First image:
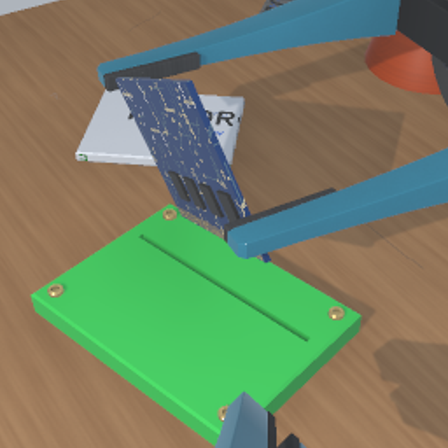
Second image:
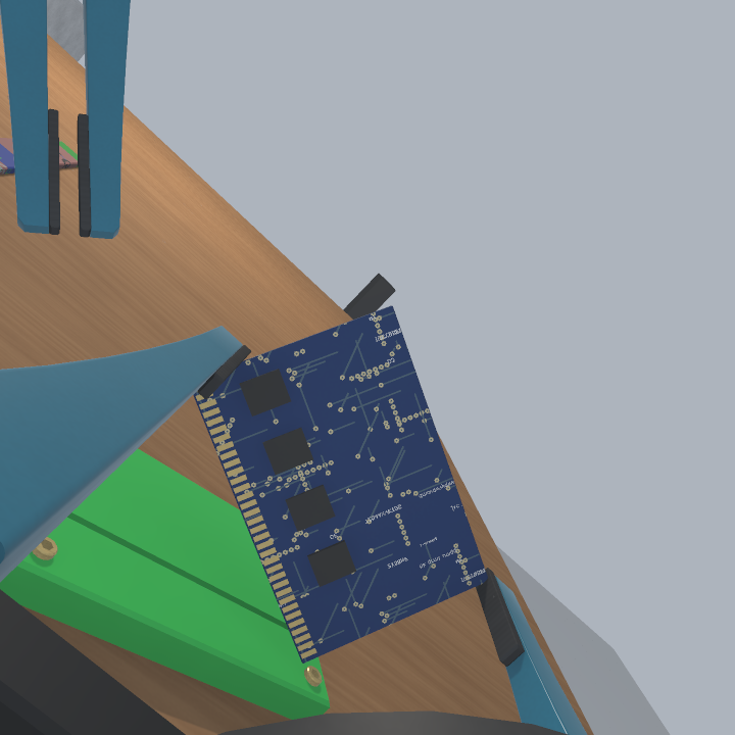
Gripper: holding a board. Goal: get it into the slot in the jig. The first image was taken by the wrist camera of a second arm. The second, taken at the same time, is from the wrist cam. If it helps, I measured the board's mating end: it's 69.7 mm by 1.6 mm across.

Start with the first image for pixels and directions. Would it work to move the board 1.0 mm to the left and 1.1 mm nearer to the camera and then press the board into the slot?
Not yet. Swing the board's back end 21 degrees to the right and 20 degrees nearer to the camera, pivoting on its leading end. Roll it 20 degrees anticlockwise, as seen from its back end. Then make that move, and guide it straight in.
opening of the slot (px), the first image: (219, 284)
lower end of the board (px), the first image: (220, 235)
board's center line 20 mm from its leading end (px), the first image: (191, 173)
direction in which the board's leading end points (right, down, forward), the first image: [0.37, 0.82, 0.44]
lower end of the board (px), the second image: (247, 526)
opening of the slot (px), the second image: (191, 577)
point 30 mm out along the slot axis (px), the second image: (280, 488)
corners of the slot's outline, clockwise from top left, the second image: (58, 505), (298, 629), (299, 636), (56, 511)
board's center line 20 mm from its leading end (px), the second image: (330, 492)
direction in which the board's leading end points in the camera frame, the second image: [-0.92, 0.36, -0.14]
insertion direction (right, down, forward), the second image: [-0.69, 0.71, 0.13]
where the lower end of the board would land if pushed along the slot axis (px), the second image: (192, 582)
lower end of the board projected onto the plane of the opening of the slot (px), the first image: (222, 281)
